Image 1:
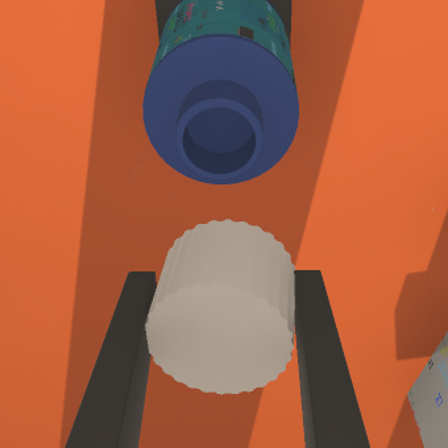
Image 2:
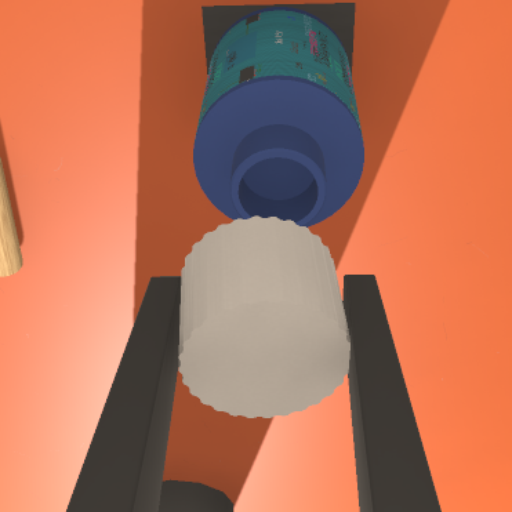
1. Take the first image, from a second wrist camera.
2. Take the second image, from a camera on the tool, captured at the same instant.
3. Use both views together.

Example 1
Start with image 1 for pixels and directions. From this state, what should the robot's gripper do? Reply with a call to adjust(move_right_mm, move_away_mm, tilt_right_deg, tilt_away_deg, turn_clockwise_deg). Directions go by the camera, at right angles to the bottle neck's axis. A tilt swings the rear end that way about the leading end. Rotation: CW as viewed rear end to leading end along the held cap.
adjust(-4.5, -10.3, 5, 2, 0)
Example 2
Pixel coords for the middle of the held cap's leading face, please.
[229, 275]
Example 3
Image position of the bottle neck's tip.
[219, 142]
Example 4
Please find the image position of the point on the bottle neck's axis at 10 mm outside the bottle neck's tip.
[218, 157]
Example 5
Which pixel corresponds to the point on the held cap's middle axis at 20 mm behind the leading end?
[220, 328]
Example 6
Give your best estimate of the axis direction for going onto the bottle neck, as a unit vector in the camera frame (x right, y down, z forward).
[0.02, -0.64, 0.76]
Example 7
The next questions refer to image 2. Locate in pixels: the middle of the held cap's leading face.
[258, 278]
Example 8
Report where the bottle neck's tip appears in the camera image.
[278, 192]
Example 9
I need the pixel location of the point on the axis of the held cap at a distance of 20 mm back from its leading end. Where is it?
[264, 346]
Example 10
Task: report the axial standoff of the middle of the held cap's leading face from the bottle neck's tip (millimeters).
51.4 mm
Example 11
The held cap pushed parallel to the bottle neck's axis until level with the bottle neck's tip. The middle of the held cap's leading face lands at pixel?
[263, 159]
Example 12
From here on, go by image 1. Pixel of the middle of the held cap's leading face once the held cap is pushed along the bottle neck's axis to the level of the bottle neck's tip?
[232, 172]
